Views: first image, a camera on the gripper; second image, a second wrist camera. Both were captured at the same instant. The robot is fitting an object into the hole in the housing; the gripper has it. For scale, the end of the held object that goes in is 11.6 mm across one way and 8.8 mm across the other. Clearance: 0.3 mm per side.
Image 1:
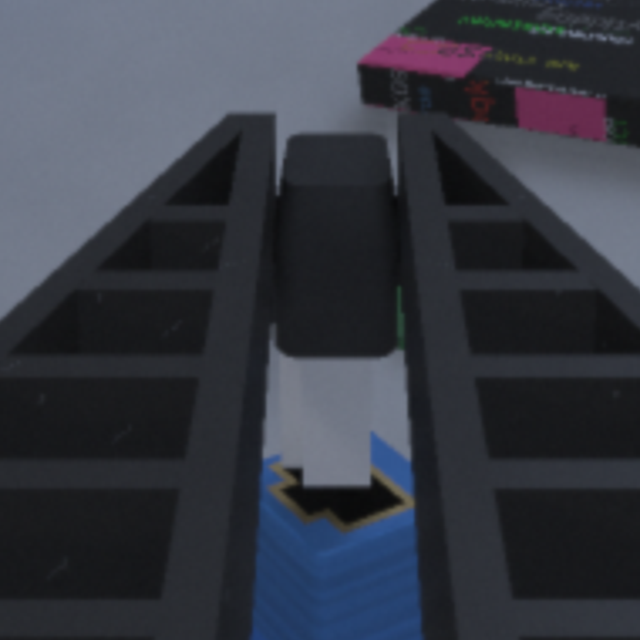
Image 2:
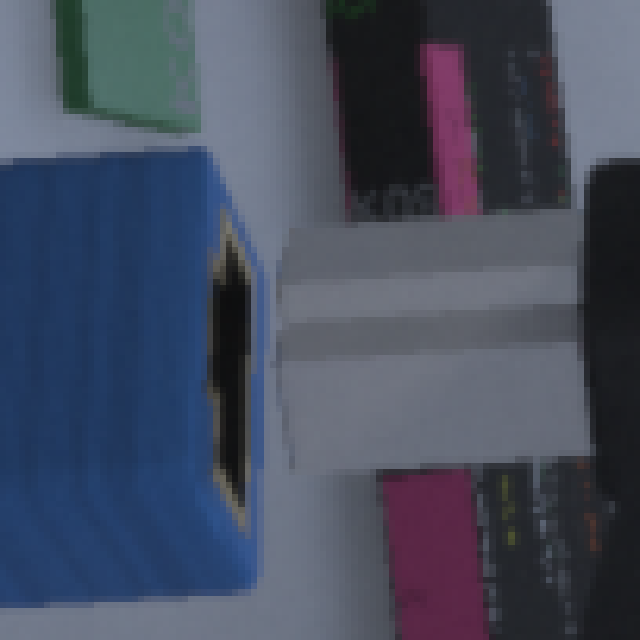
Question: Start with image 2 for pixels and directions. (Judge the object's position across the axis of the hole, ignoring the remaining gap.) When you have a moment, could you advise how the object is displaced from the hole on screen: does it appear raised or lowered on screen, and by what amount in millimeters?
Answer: Raised, 0.8 mm
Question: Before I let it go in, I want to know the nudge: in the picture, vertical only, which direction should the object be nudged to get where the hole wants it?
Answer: Down
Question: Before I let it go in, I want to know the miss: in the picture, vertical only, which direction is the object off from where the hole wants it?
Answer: Up
